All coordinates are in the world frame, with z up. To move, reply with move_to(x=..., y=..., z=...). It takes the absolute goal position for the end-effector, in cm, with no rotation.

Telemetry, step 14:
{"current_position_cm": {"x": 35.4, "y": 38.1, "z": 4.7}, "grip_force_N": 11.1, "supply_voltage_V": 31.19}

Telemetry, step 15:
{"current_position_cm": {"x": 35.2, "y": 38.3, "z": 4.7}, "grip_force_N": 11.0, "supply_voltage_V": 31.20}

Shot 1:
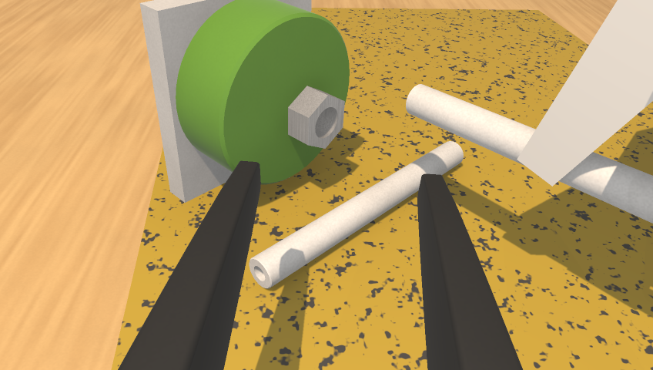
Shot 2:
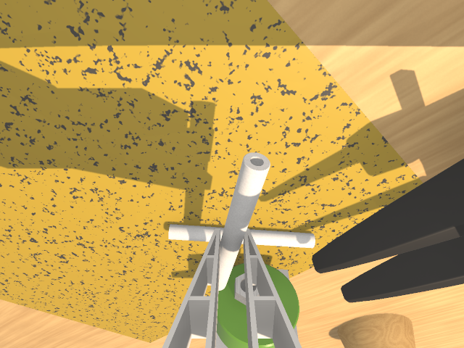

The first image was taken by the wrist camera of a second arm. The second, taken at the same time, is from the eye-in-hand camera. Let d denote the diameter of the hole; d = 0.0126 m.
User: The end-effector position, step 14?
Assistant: {"x": 35.4, "y": 38.1, "z": 4.7}

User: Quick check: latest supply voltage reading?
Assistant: 31.20 V

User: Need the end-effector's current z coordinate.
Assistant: 4.7

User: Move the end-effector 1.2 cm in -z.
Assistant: move_to(x=35.2, y=38.3, z=3.5)
